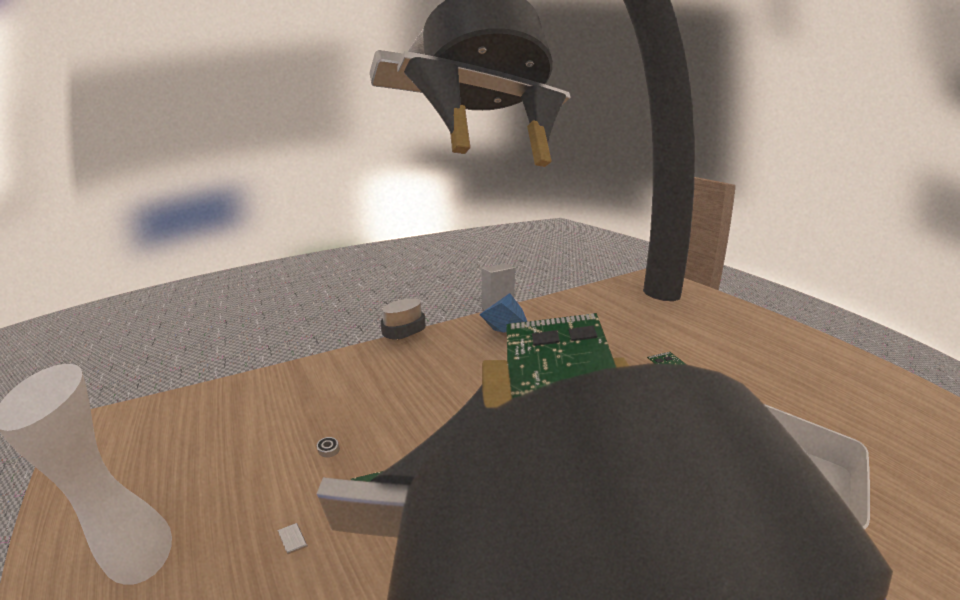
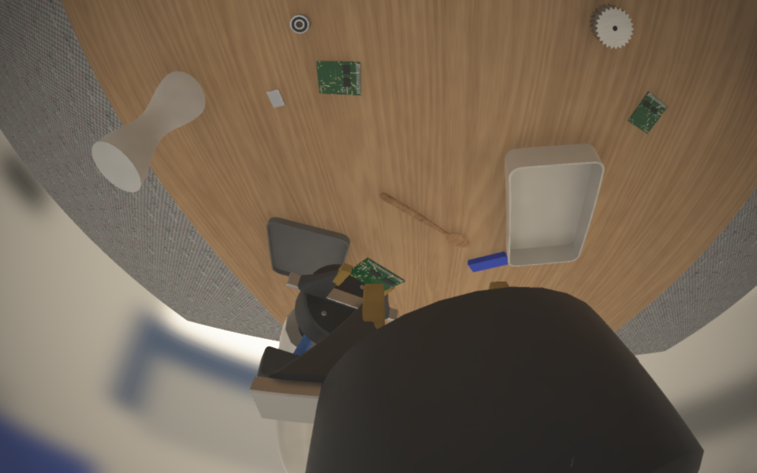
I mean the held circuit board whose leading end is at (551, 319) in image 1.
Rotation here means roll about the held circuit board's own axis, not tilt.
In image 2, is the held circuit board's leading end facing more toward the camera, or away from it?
toward
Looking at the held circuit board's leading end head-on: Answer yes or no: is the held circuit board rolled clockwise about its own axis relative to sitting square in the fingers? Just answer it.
yes
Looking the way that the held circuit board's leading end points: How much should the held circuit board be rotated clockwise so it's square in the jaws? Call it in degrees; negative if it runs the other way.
10
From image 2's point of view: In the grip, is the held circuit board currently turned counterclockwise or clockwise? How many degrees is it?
10 deg clockwise
